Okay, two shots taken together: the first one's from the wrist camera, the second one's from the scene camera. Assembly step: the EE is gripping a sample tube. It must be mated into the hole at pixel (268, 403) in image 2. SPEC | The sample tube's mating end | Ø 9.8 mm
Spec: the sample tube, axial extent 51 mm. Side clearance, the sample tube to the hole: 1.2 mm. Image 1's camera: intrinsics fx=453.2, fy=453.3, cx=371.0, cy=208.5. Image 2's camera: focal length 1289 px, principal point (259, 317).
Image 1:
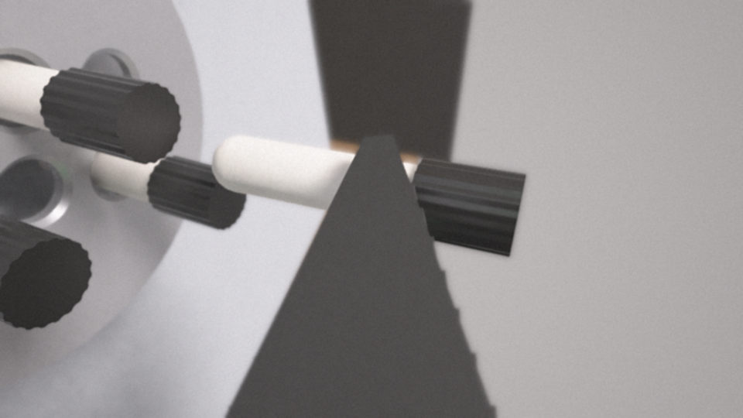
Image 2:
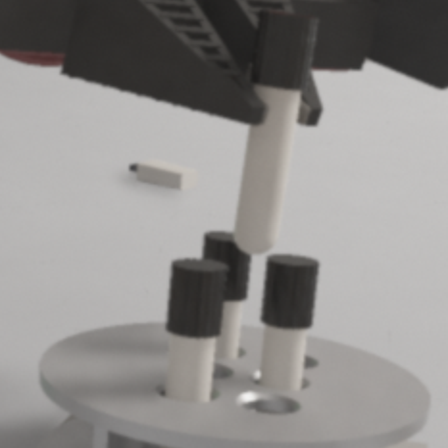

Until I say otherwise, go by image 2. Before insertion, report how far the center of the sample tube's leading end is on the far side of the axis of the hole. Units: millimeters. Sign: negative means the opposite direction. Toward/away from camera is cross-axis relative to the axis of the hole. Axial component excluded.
7

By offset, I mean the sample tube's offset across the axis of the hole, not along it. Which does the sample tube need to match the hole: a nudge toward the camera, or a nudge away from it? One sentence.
It needs a nudge toward the camera.

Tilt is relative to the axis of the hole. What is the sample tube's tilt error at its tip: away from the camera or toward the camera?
The tip is off by 1.6° away from the camera.

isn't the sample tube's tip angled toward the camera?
no

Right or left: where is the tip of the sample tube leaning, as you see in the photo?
left

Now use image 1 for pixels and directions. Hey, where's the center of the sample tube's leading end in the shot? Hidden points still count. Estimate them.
(218, 160)

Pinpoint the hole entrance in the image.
(112, 85)

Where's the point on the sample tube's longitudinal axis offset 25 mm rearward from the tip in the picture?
(348, 184)

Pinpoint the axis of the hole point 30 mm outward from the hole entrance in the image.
(234, 111)

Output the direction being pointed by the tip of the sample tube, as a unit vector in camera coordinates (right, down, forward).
[-0.94, -0.19, 0.30]

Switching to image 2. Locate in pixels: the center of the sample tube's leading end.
(252, 253)

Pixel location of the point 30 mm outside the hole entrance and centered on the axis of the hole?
(283, 269)

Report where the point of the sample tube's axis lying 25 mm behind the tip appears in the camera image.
(270, 140)

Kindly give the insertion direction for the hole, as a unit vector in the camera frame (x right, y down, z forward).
[-0.10, 0.96, 0.24]

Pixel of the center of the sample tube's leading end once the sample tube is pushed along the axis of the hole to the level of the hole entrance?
(239, 390)

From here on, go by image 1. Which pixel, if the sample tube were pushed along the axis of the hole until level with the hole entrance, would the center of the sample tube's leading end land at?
(88, 126)
